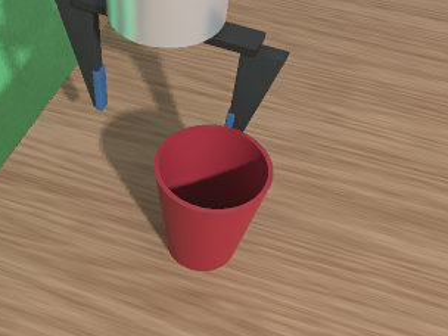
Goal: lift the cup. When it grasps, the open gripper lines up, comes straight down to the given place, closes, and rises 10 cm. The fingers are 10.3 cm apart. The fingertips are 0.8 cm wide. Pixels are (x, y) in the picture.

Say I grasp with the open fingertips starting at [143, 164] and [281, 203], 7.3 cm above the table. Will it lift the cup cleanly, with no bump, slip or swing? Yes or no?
Yes
